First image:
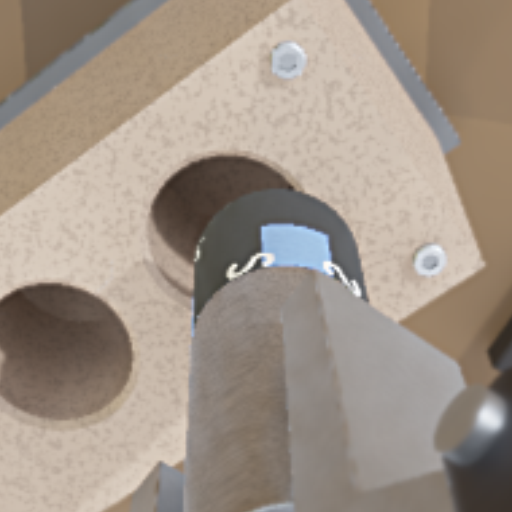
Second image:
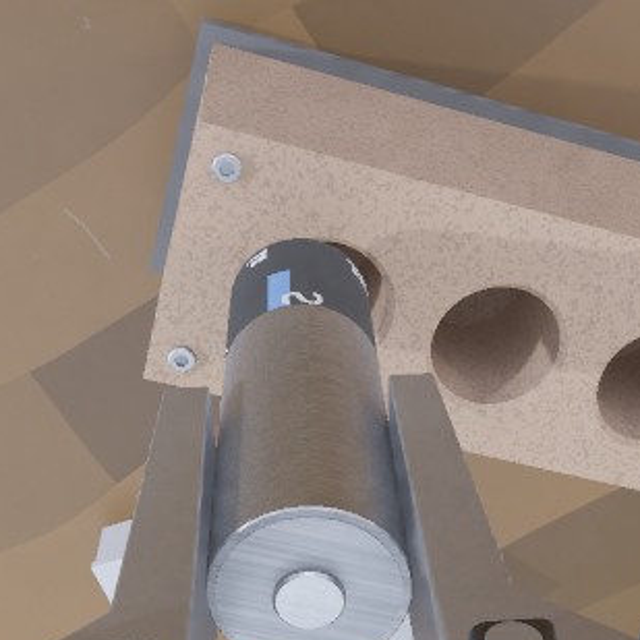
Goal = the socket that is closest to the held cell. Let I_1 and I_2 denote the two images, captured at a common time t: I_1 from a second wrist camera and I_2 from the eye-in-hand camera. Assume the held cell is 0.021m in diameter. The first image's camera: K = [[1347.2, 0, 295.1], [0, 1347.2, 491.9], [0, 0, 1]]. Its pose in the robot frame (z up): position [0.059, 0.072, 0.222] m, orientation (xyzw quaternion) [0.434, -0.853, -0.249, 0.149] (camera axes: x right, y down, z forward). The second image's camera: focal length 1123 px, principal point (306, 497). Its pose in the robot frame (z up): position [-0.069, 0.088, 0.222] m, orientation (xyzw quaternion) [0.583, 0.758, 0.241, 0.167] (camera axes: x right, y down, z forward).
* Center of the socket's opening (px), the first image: (228, 236)
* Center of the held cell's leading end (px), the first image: (277, 266)
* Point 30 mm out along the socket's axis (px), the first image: (227, 341)
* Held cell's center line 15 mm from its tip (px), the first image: (281, 318)
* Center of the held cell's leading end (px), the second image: (299, 303)
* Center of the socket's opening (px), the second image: (321, 307)
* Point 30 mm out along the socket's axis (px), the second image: (330, 398)
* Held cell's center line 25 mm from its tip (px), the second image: (302, 381)
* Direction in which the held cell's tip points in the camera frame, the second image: [-0.02, -0.56, 0.83]
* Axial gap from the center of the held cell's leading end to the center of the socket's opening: 9.3 mm
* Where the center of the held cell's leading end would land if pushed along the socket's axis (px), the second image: (298, 278)
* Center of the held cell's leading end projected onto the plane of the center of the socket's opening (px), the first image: (275, 237)
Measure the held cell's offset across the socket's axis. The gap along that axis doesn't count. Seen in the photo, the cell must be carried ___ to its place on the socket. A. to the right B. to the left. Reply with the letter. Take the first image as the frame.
B
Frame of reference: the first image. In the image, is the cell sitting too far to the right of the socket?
Yes
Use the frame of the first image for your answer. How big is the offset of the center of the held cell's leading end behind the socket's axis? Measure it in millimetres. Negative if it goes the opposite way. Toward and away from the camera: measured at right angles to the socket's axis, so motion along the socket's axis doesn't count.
0.3
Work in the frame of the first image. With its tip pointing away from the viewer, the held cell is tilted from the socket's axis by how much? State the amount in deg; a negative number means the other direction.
0
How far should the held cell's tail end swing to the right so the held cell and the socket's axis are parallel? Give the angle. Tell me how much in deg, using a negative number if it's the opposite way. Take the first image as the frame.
0
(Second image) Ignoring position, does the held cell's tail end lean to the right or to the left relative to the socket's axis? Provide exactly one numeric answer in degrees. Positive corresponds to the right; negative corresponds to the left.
0
